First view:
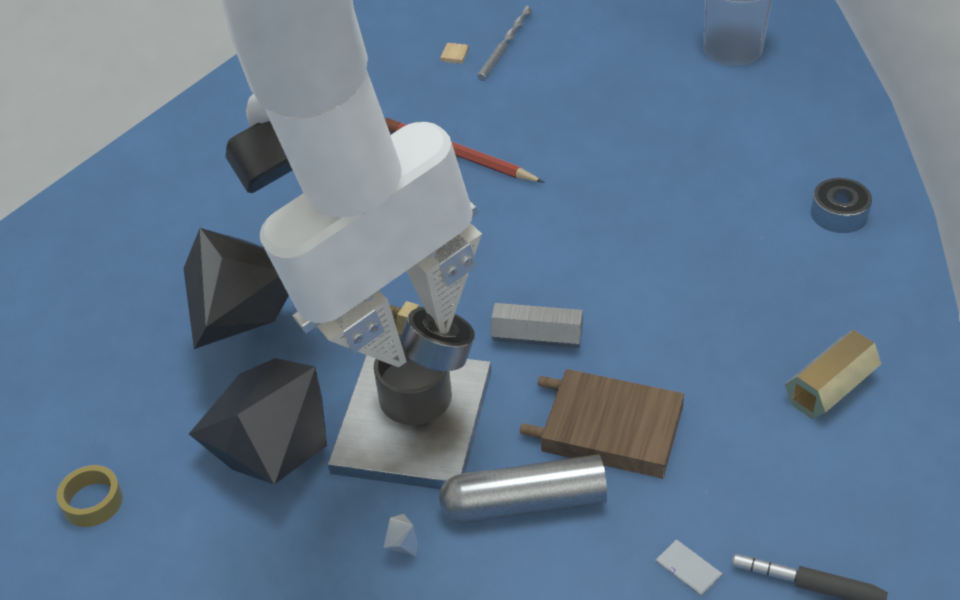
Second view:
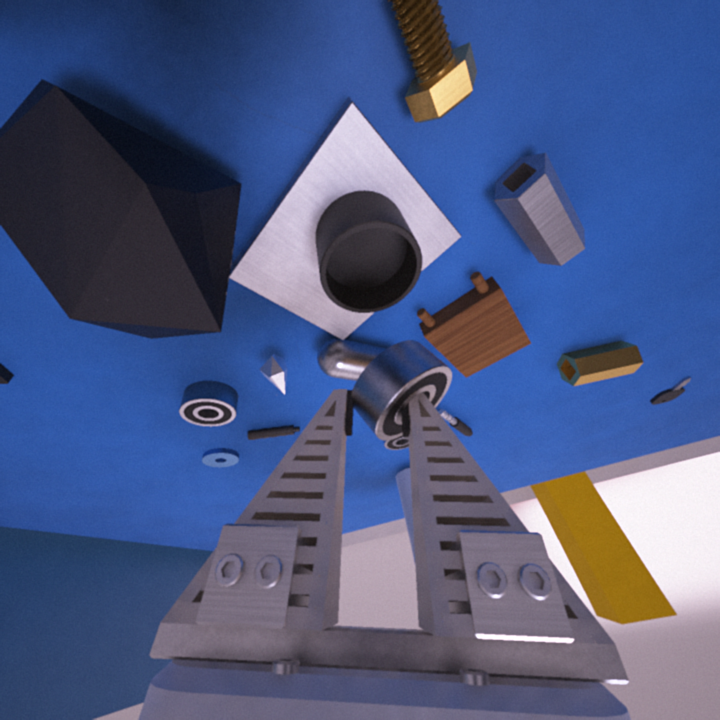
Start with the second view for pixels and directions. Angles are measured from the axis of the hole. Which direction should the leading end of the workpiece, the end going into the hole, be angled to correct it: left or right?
right

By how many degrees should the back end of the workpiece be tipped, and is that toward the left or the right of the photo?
26°, toward the left.

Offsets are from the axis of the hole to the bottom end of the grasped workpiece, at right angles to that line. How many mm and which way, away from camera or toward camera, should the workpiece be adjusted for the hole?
23.6 mm toward the camera.

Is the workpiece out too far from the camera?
Yes
